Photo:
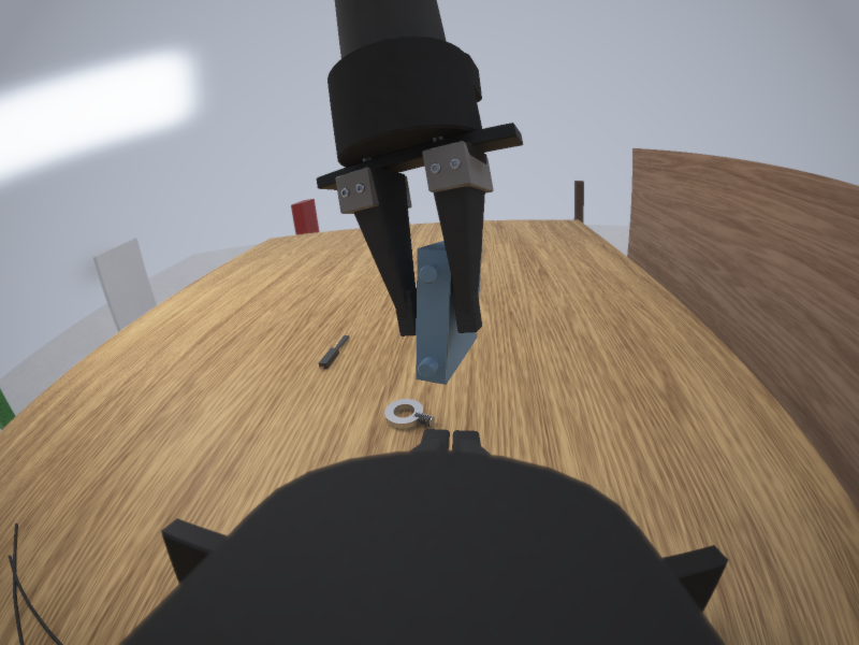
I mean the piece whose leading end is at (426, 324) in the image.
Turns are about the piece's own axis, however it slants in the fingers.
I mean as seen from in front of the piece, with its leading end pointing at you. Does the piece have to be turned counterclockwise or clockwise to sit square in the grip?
counterclockwise

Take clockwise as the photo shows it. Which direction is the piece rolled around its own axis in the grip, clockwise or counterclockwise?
clockwise

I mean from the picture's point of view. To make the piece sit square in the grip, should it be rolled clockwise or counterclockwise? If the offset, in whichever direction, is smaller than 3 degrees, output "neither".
counterclockwise

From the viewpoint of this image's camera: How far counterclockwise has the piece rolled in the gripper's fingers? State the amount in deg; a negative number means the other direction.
-12
